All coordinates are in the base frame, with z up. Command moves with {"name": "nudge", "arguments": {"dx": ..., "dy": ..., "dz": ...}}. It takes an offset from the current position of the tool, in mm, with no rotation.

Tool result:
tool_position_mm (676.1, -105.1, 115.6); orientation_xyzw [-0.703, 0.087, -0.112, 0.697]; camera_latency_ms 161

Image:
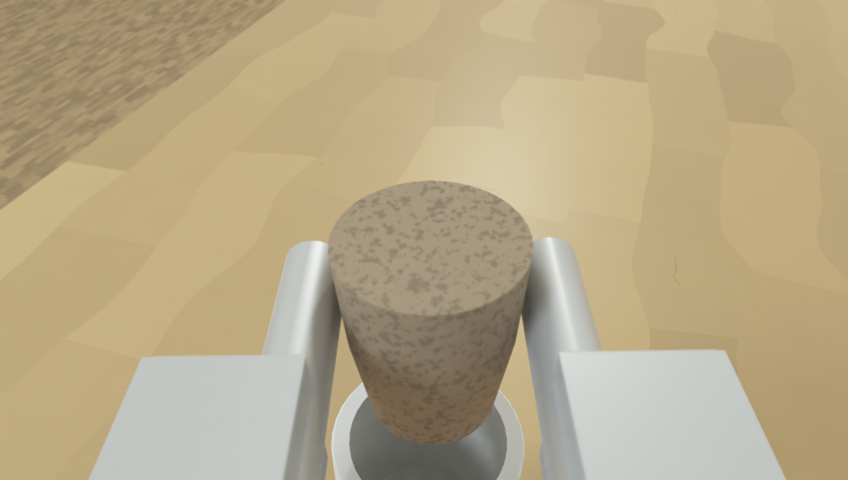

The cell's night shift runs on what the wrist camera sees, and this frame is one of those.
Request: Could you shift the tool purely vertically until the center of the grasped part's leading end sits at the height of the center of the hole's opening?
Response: {"name": "nudge", "arguments": {"dx": 0.0, "dy": 0.0, "dz": -6.4}}
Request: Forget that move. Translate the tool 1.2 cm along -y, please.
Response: {"name": "nudge", "arguments": {"dx": 0.0, "dy": -12.0, "dz": 0.0}}
